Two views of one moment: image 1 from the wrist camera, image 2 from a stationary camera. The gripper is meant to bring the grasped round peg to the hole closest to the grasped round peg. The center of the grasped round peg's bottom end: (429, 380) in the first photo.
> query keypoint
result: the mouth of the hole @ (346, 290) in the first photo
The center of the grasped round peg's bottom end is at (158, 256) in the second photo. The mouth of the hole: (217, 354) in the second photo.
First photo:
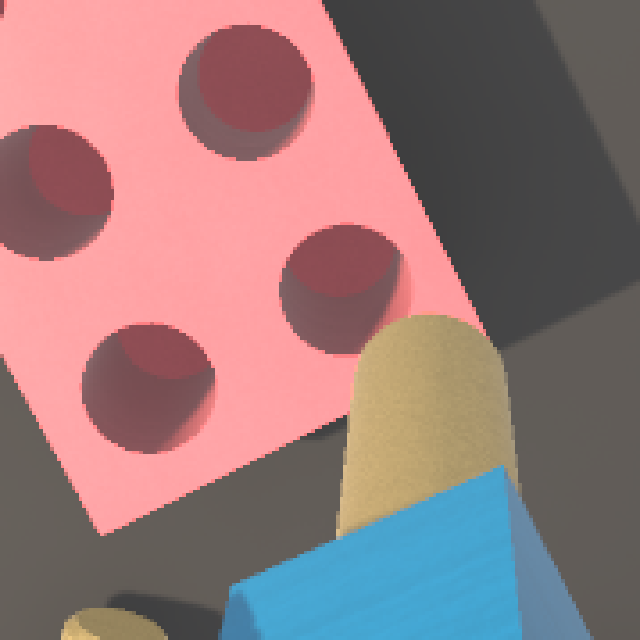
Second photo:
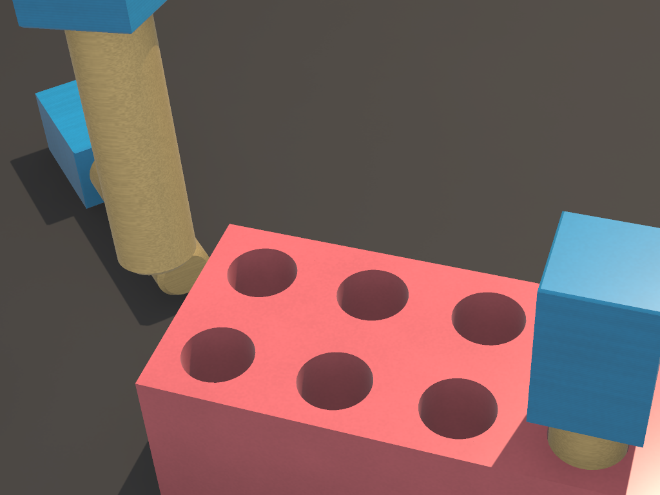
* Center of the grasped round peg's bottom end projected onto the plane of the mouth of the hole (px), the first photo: (410, 320)
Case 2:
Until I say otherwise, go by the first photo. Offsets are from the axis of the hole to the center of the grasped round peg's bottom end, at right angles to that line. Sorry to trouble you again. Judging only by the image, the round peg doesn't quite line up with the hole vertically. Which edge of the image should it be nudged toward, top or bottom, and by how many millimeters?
Top, 4.2 mm
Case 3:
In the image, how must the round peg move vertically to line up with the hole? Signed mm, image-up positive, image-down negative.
+4.2 mm
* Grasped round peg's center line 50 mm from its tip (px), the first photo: (431, 596)
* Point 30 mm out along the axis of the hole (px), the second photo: (202, 261)
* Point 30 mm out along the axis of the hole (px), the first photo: (353, 336)
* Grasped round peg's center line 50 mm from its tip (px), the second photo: (113, 43)
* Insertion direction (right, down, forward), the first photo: [-0.07, -0.14, 0.99]
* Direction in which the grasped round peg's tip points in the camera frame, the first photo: [0.00, -0.27, 0.96]
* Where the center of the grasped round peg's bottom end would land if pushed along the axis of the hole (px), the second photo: (179, 365)
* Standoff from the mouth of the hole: 34.8 mm
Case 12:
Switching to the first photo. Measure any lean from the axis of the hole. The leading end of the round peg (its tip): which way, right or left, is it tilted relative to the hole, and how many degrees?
Right, 4°
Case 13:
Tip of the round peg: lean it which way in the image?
Left
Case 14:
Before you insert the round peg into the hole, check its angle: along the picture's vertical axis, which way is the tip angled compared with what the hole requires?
Up
